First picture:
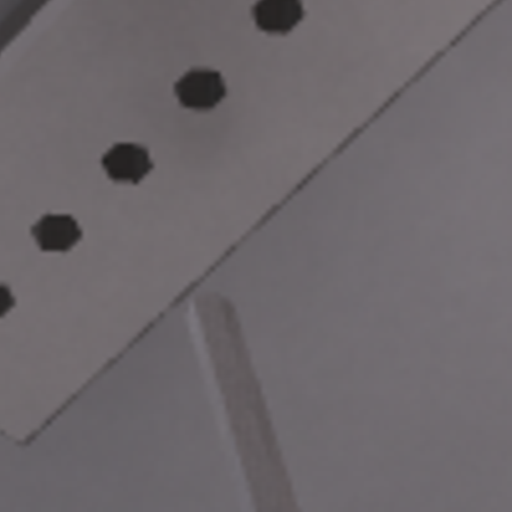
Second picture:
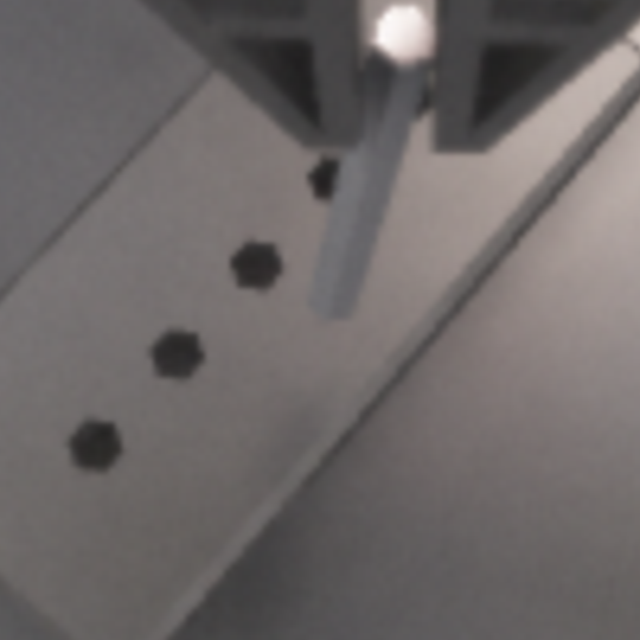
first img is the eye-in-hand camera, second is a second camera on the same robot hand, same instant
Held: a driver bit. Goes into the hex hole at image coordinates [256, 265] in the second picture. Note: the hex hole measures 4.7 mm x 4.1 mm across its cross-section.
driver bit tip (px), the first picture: [209, 309]
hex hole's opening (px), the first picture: [127, 163]
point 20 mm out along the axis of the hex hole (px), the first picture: [133, 309]
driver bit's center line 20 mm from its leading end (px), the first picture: [256, 463]
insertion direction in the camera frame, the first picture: [-0.03, -0.60, 0.80]
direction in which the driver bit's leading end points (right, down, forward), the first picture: [-0.15, -0.55, 0.82]
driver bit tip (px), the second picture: [333, 299]
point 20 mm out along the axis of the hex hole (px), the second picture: [239, 177]
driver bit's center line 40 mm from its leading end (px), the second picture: [403, 49]
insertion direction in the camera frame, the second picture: [-0.03, 0.29, 0.96]
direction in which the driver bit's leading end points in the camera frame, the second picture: [-0.15, 0.33, 0.93]
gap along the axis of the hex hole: 12.1 mm
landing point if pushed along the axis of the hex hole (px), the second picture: [336, 343]
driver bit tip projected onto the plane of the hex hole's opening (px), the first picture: [201, 223]

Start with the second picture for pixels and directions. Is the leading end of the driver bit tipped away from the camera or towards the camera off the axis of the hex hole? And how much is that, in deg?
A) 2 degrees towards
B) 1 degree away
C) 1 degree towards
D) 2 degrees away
A

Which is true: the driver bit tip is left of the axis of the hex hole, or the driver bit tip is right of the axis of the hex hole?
right

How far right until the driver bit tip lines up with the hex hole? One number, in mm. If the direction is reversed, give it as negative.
-5.5

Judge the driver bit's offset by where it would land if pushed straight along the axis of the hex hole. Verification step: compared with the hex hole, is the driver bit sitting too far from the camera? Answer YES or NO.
NO

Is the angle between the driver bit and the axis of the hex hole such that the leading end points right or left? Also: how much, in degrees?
left, 7 degrees
